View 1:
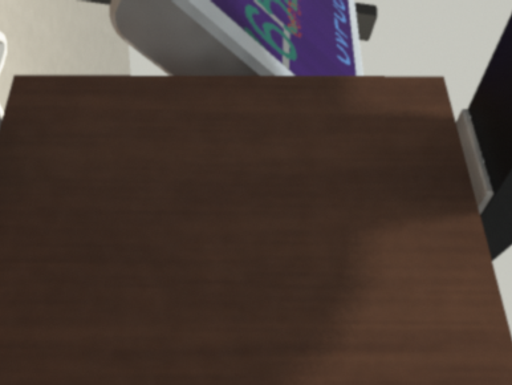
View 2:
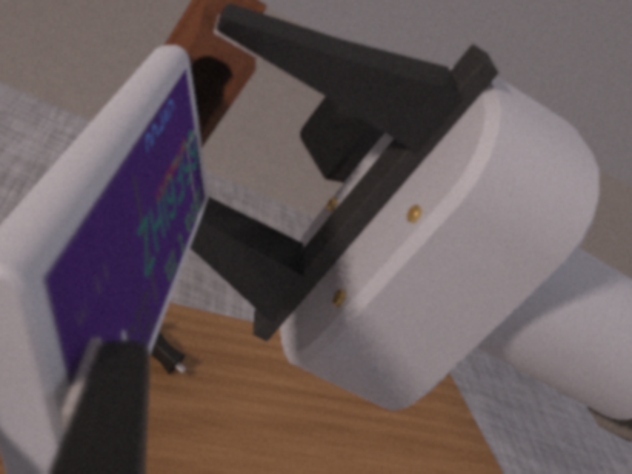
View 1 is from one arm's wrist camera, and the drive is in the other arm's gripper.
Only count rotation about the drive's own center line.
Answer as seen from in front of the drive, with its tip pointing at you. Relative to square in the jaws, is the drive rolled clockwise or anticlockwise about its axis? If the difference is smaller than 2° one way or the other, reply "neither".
clockwise
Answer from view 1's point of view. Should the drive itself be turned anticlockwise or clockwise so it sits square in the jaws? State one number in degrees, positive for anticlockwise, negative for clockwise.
5.7
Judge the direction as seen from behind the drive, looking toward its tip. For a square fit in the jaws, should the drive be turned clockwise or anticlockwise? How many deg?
clockwise, 5.7°
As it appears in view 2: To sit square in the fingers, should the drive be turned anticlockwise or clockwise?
clockwise
